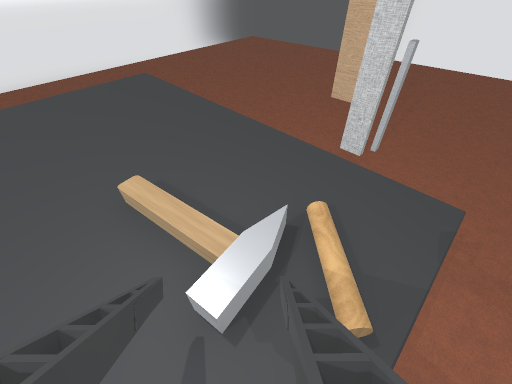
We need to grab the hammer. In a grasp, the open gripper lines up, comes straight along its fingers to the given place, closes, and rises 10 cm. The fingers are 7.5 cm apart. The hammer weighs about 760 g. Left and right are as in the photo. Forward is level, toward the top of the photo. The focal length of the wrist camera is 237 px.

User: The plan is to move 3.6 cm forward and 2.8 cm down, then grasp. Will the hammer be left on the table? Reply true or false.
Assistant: true

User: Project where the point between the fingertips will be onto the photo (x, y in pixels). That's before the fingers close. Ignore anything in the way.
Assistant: (230, 260)
